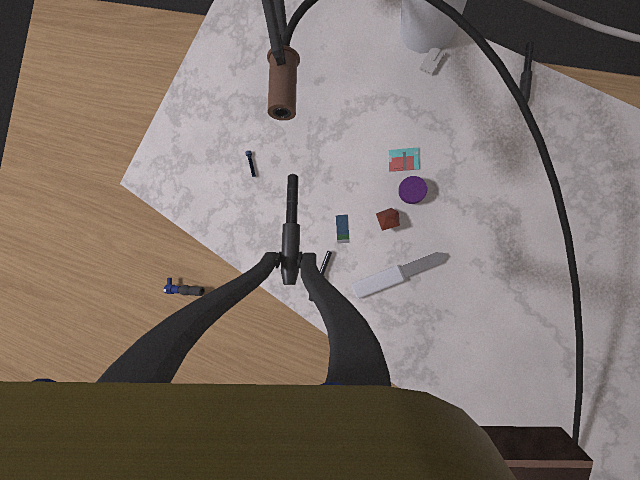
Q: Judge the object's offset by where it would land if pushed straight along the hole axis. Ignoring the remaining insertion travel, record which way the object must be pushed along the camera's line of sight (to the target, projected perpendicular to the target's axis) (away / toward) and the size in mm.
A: Toward, 17 mm

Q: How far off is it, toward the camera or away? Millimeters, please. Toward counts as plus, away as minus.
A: -17 mm

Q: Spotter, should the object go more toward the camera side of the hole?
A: Yes

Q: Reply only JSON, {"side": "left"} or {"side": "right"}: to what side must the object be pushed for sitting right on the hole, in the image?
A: {"side": "left"}

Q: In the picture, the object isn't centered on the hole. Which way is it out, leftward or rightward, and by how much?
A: Rightward, 7 mm

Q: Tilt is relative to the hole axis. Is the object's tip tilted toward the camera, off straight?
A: No.

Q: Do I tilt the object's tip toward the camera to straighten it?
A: Yes.

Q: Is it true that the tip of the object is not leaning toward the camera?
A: Yes
